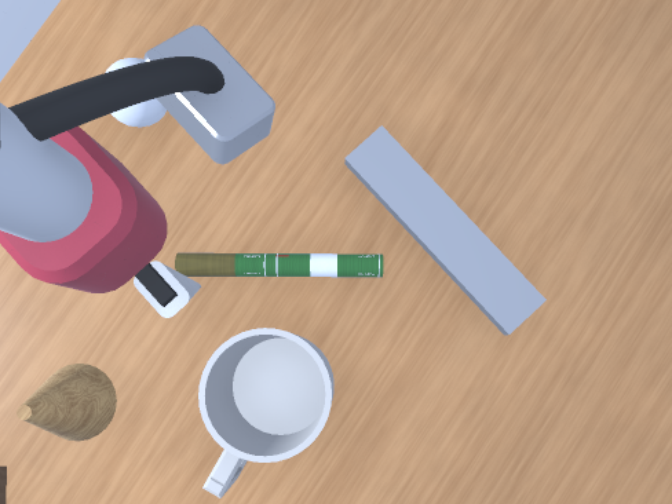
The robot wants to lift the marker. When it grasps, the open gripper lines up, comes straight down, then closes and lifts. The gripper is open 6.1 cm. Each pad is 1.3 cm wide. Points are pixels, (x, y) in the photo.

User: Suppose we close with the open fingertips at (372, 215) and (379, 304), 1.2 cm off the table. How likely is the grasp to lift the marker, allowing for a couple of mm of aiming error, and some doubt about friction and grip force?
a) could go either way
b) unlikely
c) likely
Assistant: a
